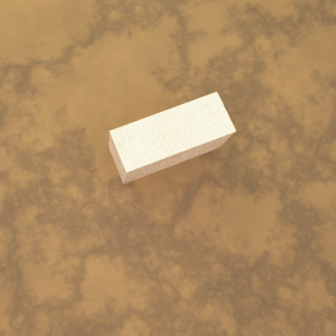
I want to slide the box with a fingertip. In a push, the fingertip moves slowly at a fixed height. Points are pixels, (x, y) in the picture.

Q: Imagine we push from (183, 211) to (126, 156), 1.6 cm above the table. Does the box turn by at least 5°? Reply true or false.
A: true
